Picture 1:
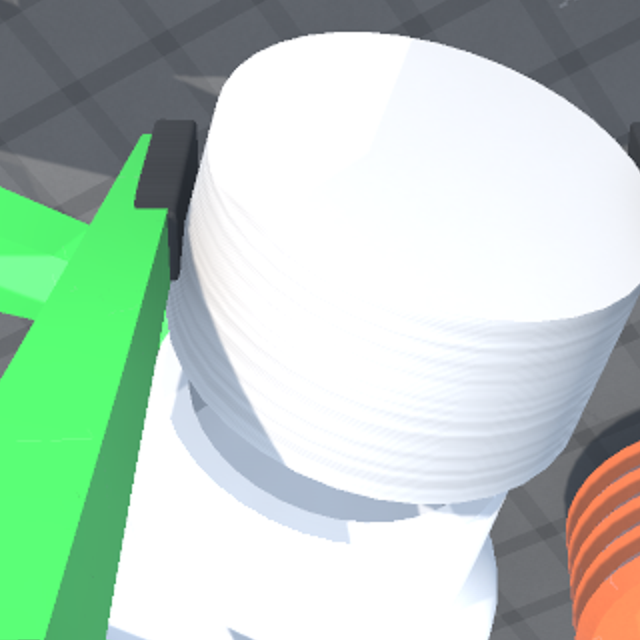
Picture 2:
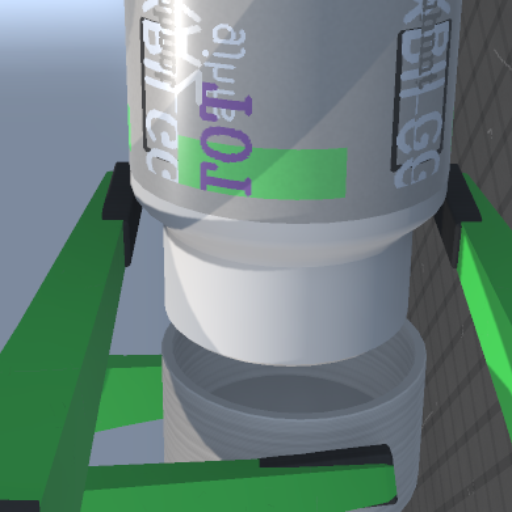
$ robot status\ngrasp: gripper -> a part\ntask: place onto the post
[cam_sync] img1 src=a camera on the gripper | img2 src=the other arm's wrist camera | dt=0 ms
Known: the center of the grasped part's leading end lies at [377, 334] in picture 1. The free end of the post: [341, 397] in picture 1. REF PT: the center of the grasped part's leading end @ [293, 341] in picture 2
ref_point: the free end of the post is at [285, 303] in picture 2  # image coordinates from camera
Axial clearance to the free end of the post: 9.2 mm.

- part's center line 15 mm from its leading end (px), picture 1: [413, 237]
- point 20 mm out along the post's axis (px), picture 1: [387, 271]
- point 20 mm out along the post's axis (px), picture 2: [283, 395]
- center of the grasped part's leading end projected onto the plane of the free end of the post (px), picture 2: [294, 298]
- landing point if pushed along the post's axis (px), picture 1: [357, 390]
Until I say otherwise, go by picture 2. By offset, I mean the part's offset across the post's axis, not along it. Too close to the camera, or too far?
Too far.
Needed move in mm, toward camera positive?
2.0 mm
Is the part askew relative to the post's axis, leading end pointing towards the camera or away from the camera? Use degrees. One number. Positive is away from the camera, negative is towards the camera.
0
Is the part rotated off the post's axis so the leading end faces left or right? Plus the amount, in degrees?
0°
